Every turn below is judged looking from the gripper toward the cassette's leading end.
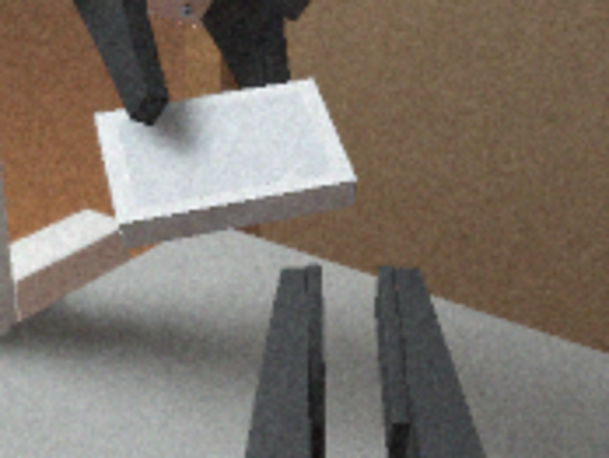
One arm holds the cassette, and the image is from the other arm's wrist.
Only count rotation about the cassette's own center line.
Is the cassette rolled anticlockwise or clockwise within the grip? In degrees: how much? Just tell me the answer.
31 deg clockwise
